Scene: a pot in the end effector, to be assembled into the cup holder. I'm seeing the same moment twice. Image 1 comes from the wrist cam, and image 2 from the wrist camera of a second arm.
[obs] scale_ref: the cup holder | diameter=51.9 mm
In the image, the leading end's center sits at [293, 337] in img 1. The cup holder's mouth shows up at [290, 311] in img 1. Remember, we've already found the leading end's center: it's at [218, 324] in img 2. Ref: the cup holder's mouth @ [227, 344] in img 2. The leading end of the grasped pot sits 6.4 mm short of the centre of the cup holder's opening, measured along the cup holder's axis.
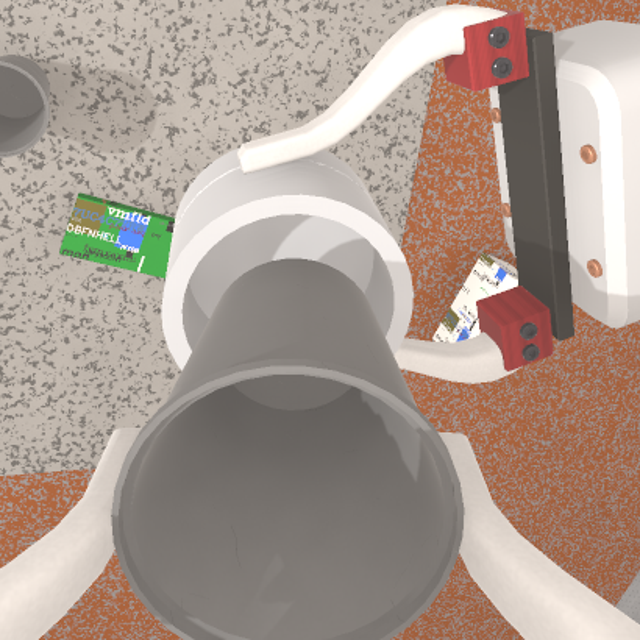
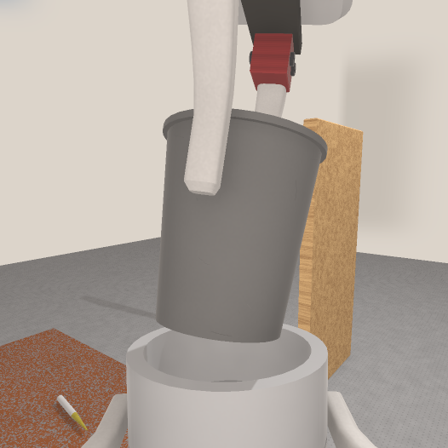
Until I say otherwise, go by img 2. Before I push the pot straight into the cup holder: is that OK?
No. Swing the pot's back end 9° left and 5° toward the camera, pivoting on its leading end. Then guide it straight in.

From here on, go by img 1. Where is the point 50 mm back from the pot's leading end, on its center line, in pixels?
[289, 484]

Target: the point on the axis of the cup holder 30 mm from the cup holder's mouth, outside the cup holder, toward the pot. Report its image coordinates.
[305, 393]

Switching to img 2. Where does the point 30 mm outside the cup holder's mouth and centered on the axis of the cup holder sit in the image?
[227, 250]

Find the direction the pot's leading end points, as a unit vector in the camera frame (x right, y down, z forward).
[-0.14, 0.99, -0.03]

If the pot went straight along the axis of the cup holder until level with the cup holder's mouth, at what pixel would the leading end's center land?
[218, 344]

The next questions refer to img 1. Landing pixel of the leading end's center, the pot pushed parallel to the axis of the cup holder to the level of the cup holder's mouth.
[291, 321]
